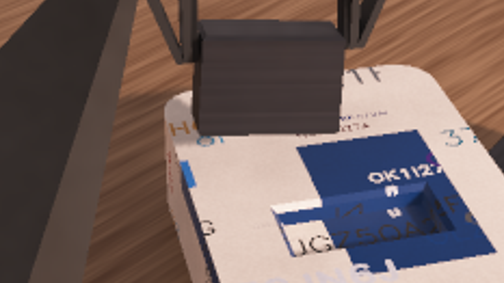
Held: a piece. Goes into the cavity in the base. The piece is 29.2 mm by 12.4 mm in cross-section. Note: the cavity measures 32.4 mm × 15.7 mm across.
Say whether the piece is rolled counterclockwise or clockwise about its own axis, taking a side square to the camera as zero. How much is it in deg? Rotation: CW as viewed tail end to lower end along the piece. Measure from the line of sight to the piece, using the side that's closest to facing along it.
10.8° counterclockwise
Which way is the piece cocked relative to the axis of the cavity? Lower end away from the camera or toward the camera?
Toward
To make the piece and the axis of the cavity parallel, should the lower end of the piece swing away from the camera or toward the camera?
Away
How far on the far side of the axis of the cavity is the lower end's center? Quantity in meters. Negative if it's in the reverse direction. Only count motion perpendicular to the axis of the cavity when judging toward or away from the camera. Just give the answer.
0.0087
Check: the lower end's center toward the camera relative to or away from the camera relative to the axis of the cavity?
Away
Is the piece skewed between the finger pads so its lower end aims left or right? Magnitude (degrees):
5.3° left
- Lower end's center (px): (264, 125)
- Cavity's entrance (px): (362, 217)
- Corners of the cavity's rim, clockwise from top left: (277, 208), (423, 185), (448, 227), (296, 252)
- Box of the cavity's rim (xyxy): [277, 185, 448, 252]
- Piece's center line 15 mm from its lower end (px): (268, 57)
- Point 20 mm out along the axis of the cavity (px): (364, 135)
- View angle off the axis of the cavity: 54.9°
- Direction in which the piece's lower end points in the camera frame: [-0.07, 0.97, 0.23]
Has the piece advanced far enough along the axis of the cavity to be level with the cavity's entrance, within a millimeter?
No
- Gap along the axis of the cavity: 0.0168 m
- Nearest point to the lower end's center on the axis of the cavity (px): (363, 148)
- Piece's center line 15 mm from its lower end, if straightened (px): (263, 62)
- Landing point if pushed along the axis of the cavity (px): (265, 193)
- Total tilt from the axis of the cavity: 11.0°
